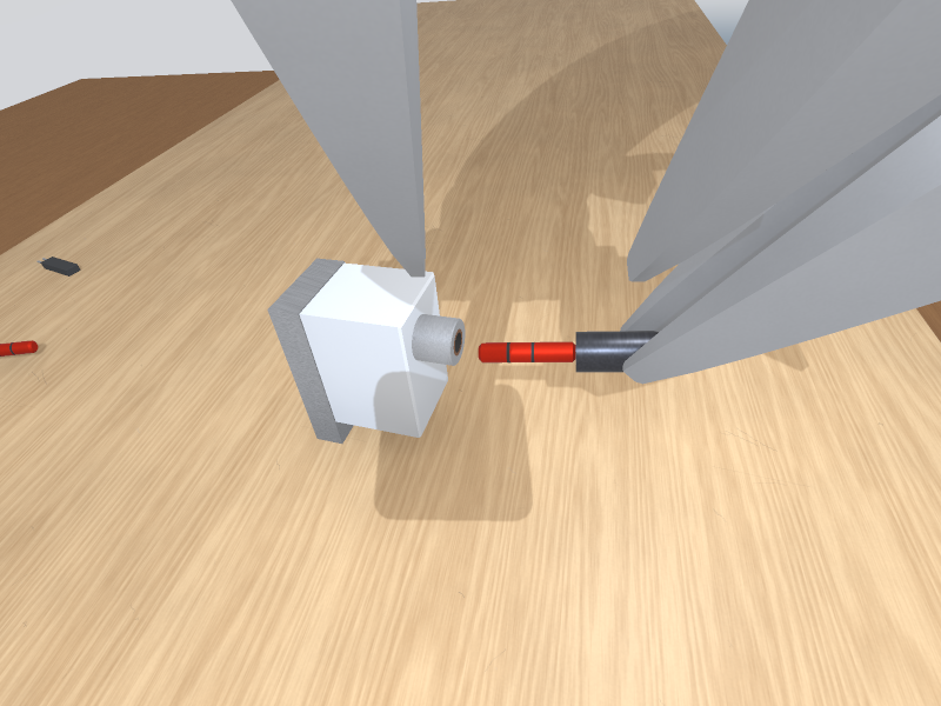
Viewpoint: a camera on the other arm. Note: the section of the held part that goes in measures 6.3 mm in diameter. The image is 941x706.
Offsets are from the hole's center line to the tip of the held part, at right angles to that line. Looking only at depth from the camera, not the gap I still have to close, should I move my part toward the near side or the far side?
Toward the far side.

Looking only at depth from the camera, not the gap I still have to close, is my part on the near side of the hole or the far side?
It's on the near side.

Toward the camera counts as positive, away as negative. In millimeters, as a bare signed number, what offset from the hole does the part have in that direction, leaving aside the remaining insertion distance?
4

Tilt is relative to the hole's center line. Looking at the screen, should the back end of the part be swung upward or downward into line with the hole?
downward

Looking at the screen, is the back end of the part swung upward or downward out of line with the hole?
upward

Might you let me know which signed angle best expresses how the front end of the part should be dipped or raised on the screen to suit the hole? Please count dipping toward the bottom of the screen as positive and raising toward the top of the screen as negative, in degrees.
-8°

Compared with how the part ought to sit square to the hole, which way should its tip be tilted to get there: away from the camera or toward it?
Away from the camera

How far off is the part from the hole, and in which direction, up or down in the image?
2 mm down

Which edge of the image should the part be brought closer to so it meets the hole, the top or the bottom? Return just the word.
top

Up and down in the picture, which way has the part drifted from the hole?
Down
